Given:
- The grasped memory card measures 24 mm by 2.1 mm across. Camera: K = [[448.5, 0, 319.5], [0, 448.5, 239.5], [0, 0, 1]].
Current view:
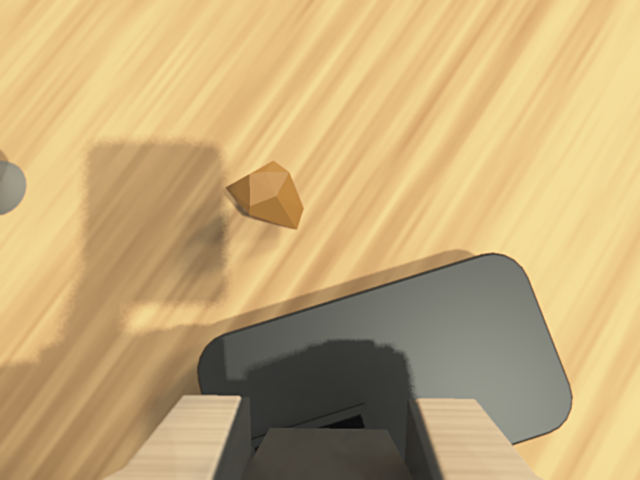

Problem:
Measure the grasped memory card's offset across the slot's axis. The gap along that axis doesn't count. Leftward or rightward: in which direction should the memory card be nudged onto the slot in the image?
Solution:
Leftward
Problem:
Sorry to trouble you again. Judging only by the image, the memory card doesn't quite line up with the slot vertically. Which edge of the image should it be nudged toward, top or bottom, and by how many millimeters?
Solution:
Bottom, 2.9 mm
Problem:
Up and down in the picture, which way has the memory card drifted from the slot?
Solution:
Up
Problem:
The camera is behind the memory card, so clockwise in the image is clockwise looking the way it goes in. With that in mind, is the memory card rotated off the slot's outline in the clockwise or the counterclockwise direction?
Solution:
It's rotated off in the clockwise direction.
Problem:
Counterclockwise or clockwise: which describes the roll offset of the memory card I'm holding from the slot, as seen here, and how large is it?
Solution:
Clockwise, 17°.
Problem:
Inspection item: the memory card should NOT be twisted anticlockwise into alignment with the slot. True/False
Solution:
False
